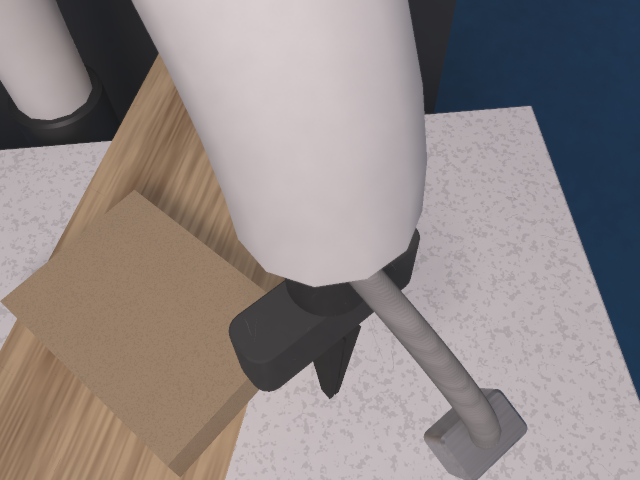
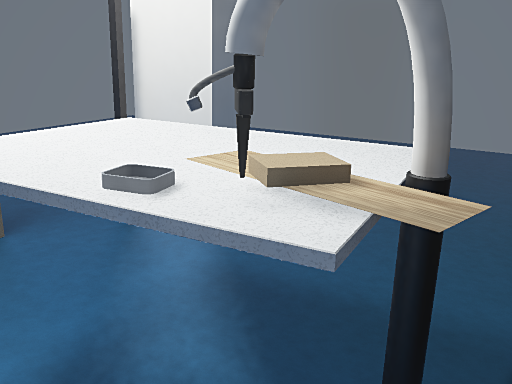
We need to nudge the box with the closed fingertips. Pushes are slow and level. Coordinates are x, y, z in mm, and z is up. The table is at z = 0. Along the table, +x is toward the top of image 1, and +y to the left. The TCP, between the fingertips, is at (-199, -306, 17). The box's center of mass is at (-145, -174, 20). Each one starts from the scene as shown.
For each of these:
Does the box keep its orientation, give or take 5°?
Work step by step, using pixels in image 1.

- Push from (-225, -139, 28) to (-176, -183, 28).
Center of mass: (155, 321)
Path: (84, 426) to (158, 357)
Looking along the push, its line passes 27 mm right of the center of mass.
Pushing on the right turns it counterclockwise.
Answer: No

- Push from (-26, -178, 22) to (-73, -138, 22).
Center of mass: (155, 321)
Path: (177, 191) to (122, 239)
Looking along the push, its line passes 74 mm right of the center of mass.
Pushing on the right turns it counterclockwise.
Answer: No
